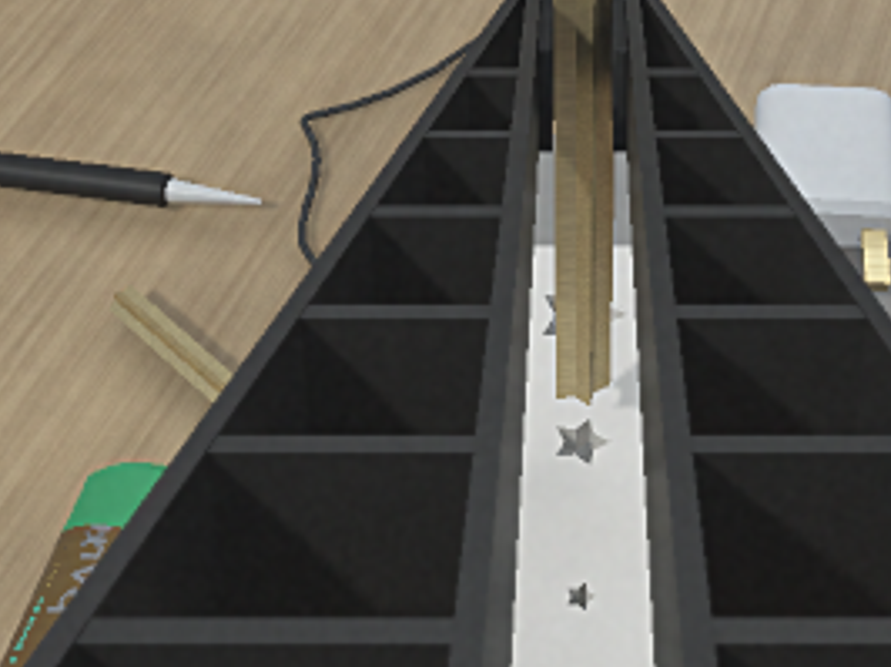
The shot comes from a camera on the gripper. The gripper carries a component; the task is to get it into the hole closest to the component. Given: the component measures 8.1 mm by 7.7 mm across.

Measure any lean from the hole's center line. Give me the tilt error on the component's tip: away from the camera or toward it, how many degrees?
Toward the camera, 3°
